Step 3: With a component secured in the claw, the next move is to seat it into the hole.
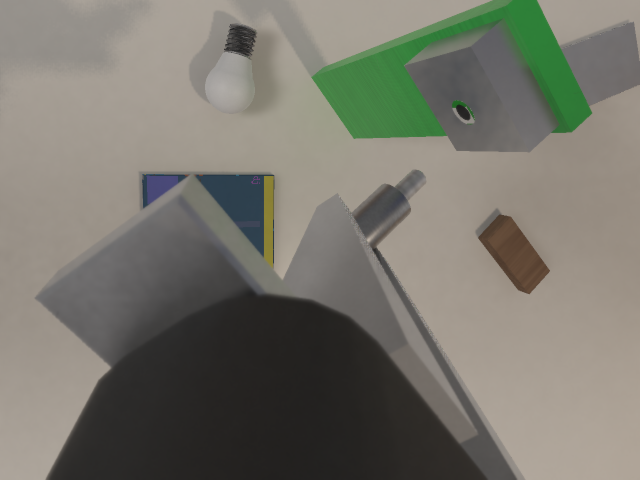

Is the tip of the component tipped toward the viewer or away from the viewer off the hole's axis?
away
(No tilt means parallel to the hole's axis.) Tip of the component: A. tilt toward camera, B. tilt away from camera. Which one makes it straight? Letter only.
A
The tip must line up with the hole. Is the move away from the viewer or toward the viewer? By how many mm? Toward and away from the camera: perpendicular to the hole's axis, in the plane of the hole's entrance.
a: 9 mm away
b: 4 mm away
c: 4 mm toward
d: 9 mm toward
a
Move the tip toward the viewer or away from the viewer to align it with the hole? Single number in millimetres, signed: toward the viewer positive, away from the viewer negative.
-9
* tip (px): (420, 175)
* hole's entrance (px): (463, 112)
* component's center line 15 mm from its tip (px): (385, 208)
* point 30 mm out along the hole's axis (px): (393, 174)
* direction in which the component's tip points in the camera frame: [0.70, -0.65, 0.30]
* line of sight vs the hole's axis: 61°
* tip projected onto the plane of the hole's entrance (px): (487, 115)
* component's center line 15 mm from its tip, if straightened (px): (382, 209)
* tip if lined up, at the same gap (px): (399, 168)
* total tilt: 9°
